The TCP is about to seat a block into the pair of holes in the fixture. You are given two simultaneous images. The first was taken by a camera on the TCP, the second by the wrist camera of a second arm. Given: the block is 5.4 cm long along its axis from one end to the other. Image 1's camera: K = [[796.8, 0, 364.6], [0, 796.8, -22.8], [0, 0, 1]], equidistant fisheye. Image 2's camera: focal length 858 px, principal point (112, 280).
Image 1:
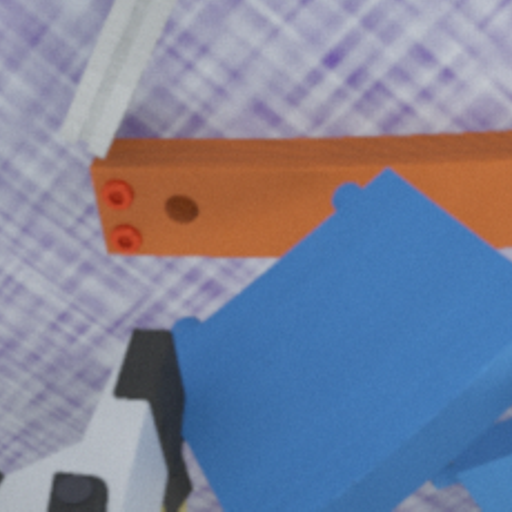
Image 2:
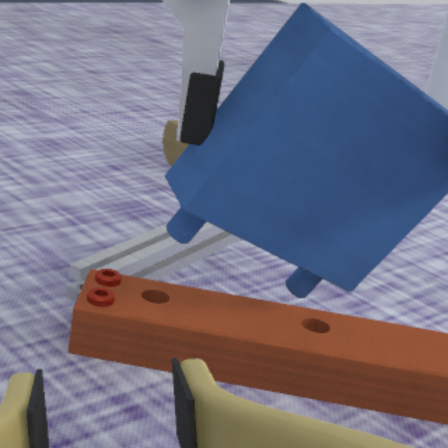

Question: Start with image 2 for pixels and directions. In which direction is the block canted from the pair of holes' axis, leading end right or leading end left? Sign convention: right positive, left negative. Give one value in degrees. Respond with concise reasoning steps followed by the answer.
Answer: Leading end at (237, 264)
50 mm back along its center line: (390, 92)
If it were straight, that would be at (282, 47)
The difference has a component of 116.6 px right
At about 4.94 px/mm, that's 116.6 / 4.94 = 23.6 mm
Its tail end leans asin(23.6 / 50) = 28° that way, so its leading end points left
Final answer: -28
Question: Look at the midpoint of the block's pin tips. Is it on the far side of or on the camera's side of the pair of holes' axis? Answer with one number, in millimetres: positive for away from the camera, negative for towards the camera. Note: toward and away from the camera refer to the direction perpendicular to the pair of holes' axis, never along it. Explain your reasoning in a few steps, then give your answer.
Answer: Image 2: leading end at (237, 264), pair of holes at (235, 310)
Image 1: leading end at (265, 262), pair of holes at (278, 209)
Let g be the gap along the axis, d the offset away from image 2's camera, and s the offset to the right in image 2
s ≈ -1.5 mm
In image 2 it looks 10.6 mm out along the axis: 0.89 g + 0.46 d = 10.6
In image 1 it looks 10.2 mm out along the axis: 0.56 g - 0.82 d - 0.08 s = 10.2
Solving: g = 13.5 mm, d = -3.1 mm
Final answer: -3.1
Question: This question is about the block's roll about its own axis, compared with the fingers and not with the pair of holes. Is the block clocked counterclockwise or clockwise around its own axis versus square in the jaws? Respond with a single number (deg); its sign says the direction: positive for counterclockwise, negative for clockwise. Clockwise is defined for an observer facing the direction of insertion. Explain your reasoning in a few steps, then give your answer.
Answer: Across its leading end, its midline runs from (165, 230) to (301, 294)
Square in the fingers, that would run from (160, 207) to (313, 321)
So it's rolled about 29° counterclockwise
Final answer: 29
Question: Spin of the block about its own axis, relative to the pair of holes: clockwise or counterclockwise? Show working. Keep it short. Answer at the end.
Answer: Across its leading end, its midline runs from (165, 230) to (301, 294)
Matched to the pair of holes, that would run from (160, 207) to (313, 320)
So it's rolled about 28° counterclockwise
Final answer: Counterclockwise
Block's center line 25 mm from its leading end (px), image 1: (329, 340)
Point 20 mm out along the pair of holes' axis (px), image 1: (271, 272)
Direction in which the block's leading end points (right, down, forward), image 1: [-0.50, -0.22, 0.84]
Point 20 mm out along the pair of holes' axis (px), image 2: (250, 235)
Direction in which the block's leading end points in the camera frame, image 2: [-0.58, 0.71, 0.41]
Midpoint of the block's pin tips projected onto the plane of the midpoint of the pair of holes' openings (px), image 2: (227, 315)
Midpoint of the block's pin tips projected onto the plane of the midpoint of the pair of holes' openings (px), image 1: (270, 221)
